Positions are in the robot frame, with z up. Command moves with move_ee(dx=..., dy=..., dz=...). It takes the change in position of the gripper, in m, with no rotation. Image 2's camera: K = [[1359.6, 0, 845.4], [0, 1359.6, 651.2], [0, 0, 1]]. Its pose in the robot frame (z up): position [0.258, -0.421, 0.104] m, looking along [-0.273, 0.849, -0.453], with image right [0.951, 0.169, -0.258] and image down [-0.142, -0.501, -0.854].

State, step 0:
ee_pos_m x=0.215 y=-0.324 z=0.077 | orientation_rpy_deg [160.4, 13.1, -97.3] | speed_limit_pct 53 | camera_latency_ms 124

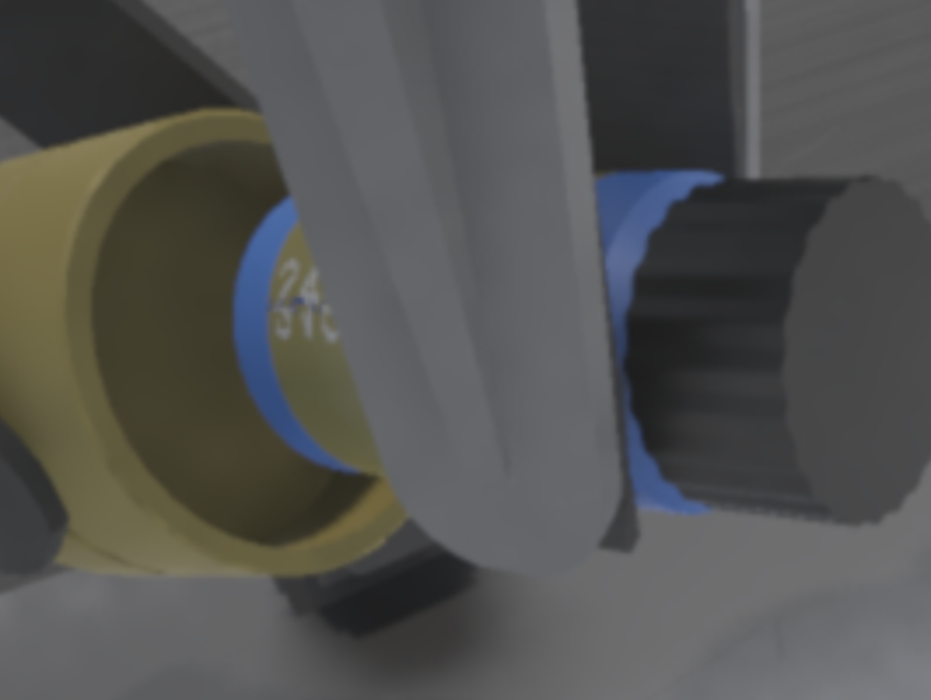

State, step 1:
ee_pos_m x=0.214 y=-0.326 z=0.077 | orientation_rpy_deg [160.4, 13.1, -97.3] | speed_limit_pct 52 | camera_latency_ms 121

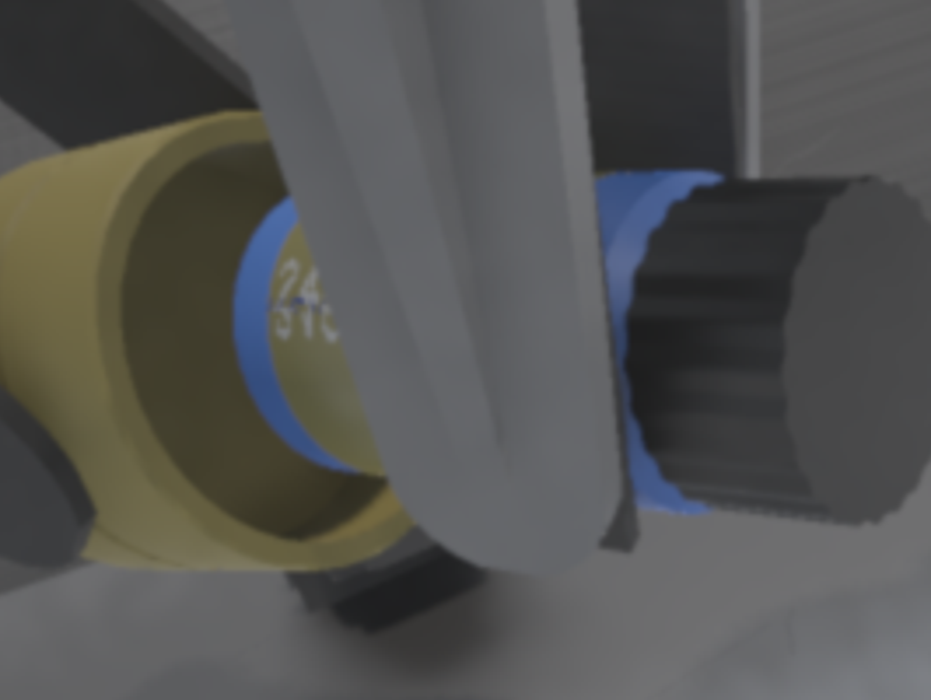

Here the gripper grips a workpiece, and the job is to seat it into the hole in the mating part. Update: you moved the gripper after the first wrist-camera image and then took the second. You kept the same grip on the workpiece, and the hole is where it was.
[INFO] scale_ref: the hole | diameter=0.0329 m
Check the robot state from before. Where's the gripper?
x=0.214 y=-0.326 z=0.077
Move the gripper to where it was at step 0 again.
move_ee(dx=0.001, dy=0.002, dz=0.000)
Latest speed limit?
52%
